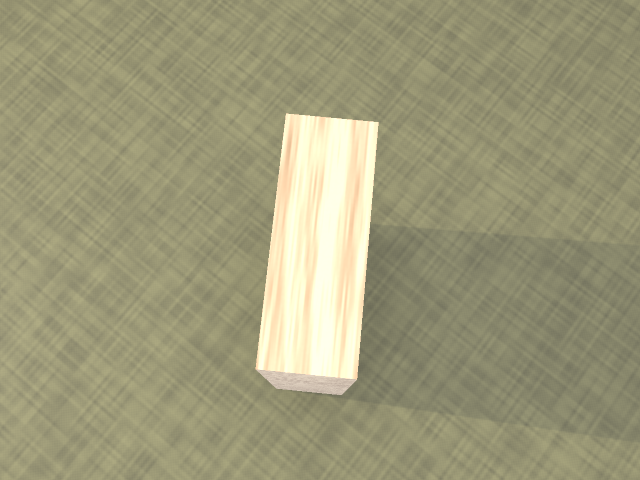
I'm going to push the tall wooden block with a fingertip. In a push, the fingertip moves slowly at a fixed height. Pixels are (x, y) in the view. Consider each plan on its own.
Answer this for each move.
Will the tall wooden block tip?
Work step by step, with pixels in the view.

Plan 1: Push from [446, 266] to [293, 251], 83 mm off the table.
Center of mass: [318, 278]
The push is 83 mm up, and the edge of the base is 11 mm past the center of mass.
Tipping takes table friction over about 0.1, and most tables have more.
Answer: Yes.

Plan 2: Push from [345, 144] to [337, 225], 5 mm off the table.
Center of mass: [318, 278]
The push is 5 mm up, and the edge of the base is 30 mm past the center of mass.
Tipping takes table friction over about 6.0, and most tables have less.
Answer: No.
